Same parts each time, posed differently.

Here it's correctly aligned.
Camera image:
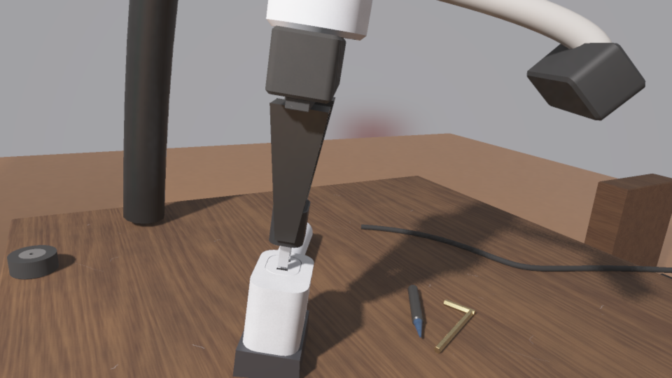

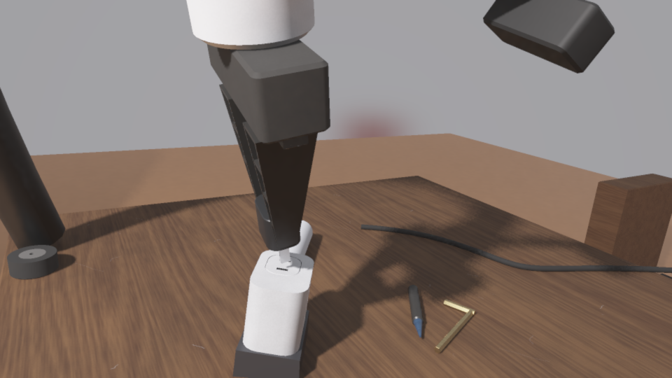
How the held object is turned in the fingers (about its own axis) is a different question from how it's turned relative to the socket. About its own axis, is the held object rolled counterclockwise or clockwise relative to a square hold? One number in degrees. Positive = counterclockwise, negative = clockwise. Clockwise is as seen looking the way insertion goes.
0

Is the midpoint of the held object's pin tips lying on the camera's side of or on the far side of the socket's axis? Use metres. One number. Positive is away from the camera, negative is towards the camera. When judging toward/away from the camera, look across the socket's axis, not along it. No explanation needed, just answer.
0.000

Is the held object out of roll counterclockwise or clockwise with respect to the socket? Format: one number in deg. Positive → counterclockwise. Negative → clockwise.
28

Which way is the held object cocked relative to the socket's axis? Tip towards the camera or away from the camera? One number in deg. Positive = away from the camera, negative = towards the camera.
18

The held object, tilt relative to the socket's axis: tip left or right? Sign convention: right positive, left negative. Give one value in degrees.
11
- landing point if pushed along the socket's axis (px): (280, 264)
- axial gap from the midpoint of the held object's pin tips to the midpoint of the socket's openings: 0.007 m

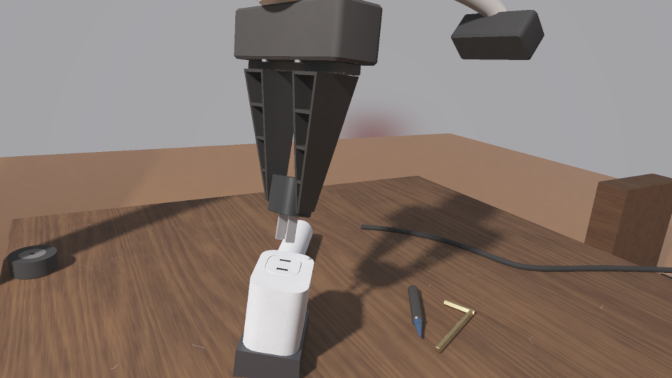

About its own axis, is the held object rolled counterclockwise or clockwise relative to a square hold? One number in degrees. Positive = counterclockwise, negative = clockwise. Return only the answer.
-7

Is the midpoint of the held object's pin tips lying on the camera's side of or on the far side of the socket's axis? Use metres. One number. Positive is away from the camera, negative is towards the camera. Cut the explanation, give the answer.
0.000

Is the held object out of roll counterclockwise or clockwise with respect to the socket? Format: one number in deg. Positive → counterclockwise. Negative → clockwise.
35

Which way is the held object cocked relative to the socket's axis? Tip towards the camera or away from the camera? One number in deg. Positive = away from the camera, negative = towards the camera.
-16

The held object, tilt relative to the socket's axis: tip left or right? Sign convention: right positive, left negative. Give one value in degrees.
-1
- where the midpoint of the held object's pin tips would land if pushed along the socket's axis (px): (281, 264)
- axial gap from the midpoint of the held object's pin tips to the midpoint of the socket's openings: 0.017 m

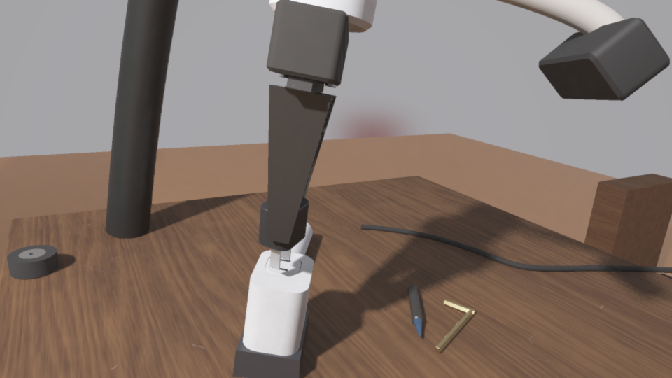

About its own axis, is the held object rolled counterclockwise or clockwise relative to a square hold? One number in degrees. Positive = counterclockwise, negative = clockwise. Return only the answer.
-21

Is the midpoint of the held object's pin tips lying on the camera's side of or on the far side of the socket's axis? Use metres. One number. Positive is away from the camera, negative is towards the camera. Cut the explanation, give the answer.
-0.015

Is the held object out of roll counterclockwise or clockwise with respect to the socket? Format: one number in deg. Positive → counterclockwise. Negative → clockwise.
-21

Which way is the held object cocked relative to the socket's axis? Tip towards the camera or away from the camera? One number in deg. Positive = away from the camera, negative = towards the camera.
5

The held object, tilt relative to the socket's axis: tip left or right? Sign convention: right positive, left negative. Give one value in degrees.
2
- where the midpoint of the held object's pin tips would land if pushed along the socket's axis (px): (278, 275)
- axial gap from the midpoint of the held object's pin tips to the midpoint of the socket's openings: 0.008 m

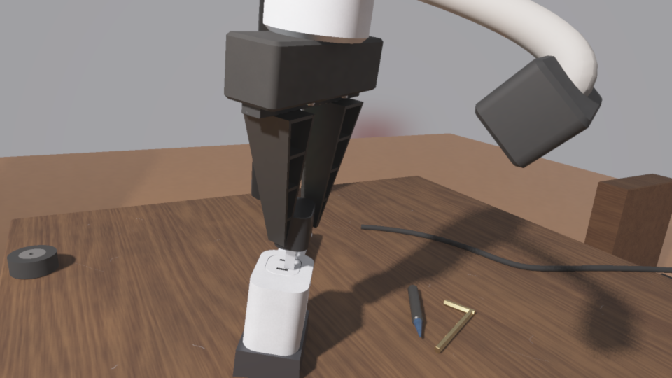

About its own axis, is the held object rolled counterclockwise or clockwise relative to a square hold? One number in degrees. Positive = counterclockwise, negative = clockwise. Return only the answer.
27

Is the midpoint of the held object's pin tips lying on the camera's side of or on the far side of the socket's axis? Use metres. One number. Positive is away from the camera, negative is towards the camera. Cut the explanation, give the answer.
0.001

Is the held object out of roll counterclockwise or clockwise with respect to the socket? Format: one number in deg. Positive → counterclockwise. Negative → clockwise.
-1

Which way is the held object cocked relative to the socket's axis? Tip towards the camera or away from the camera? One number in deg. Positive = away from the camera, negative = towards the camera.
6

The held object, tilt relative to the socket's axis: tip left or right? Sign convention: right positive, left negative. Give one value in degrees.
2
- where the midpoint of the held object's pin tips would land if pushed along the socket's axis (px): (290, 264)
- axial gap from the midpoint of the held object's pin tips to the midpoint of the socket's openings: 0.001 m

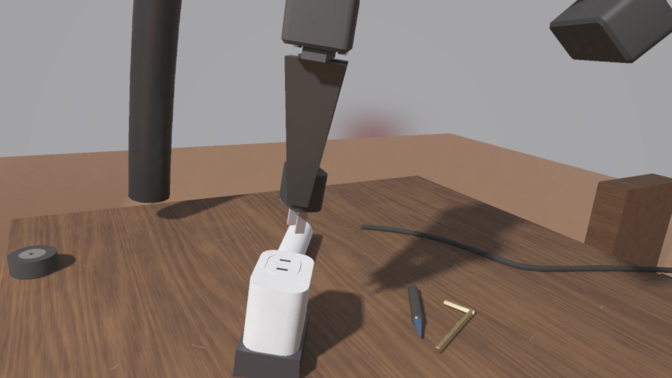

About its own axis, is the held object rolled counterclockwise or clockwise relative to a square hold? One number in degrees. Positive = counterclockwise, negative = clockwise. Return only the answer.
30

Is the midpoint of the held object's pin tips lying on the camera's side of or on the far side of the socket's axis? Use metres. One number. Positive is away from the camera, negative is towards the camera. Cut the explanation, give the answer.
0.000

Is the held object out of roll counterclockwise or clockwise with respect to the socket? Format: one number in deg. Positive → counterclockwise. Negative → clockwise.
30

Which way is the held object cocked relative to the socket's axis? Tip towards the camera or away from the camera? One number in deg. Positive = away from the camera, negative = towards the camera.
1

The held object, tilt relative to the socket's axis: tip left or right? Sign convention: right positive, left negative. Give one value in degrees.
-1
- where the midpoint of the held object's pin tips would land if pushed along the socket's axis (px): (290, 265)
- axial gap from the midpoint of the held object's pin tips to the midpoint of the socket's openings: 0.026 m
